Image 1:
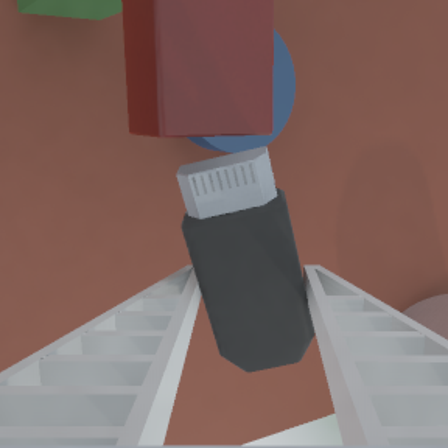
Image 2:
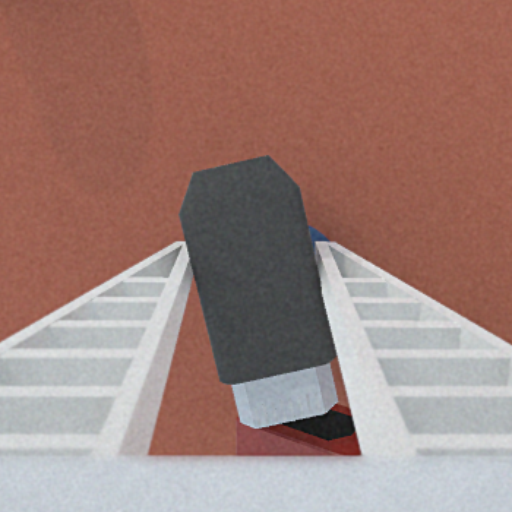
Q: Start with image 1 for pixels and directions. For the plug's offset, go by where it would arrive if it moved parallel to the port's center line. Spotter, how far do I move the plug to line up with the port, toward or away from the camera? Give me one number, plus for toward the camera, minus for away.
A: -5.6 mm
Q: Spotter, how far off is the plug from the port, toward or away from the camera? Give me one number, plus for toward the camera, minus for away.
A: +5.6 mm
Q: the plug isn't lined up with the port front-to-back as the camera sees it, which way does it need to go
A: back, away from the camera
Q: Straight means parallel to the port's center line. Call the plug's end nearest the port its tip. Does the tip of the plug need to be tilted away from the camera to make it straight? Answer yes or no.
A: yes
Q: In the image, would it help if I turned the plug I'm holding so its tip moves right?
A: Yes
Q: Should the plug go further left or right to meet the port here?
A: left
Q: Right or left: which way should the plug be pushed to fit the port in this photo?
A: It should be pushed to the left.
